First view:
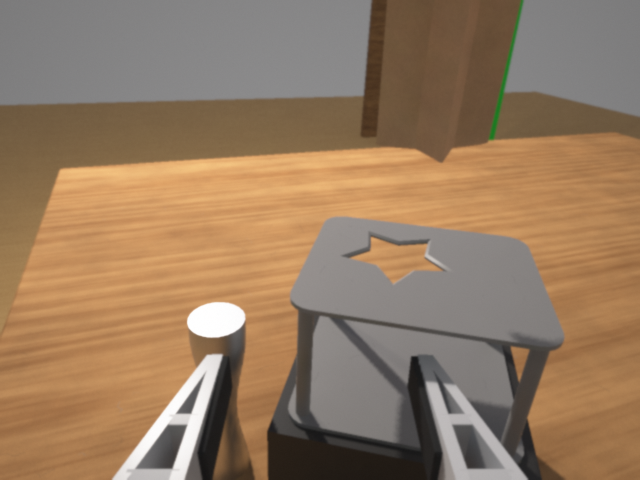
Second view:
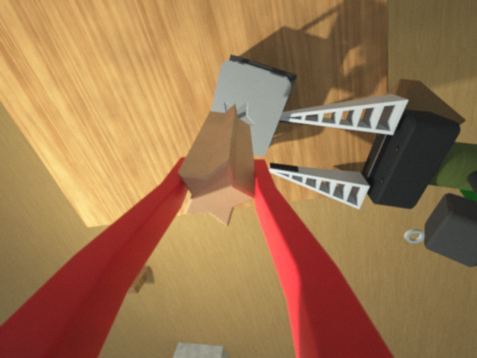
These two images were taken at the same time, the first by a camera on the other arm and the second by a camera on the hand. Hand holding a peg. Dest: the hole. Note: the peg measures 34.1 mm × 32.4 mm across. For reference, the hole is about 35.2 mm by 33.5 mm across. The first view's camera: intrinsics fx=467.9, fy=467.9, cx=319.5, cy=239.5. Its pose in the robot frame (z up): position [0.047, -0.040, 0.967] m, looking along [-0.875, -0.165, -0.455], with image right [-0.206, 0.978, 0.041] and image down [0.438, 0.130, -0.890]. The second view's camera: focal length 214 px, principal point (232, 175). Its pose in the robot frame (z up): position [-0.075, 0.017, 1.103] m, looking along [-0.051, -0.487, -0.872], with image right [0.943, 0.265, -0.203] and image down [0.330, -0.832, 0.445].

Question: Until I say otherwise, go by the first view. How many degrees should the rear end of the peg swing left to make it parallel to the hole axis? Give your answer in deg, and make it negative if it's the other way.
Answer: 0
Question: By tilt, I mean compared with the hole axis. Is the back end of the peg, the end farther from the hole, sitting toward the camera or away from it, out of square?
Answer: Toward the camera
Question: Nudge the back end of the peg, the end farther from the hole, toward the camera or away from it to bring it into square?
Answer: Away from it
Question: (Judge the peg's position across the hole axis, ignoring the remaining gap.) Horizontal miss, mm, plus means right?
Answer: 4.6 mm
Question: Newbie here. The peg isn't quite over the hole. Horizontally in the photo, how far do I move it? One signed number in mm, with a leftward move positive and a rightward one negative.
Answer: +4.6 mm
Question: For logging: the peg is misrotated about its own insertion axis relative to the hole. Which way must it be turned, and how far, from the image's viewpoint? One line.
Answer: clockwise 14 degrees
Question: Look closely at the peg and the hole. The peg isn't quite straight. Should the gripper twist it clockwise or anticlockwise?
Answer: clockwise
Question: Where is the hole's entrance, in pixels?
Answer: (397, 254)
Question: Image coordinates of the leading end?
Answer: (427, 138)
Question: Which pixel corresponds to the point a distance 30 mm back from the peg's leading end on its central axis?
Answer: (442, 37)
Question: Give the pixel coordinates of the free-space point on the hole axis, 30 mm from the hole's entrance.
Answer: (407, 174)
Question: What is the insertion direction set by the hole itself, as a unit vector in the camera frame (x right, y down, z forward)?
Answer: [-0.04, 0.89, 0.45]
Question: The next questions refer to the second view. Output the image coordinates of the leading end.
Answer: (228, 124)
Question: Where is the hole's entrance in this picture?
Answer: (236, 118)
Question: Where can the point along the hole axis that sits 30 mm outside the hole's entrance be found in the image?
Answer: (230, 126)
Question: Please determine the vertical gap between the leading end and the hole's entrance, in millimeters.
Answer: 42.0 mm
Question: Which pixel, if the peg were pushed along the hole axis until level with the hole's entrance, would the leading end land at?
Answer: (237, 114)
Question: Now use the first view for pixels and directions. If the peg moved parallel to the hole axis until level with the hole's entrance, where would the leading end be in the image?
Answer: (410, 256)
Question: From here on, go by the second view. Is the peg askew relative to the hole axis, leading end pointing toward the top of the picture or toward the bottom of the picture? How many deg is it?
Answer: up, 3 degrees
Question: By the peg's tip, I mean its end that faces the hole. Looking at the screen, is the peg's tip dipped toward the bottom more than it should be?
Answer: No
